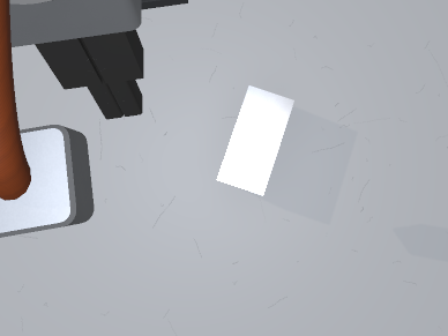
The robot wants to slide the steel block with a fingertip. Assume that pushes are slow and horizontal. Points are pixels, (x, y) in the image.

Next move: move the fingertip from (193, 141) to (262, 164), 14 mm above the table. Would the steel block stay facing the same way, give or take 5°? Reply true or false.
false
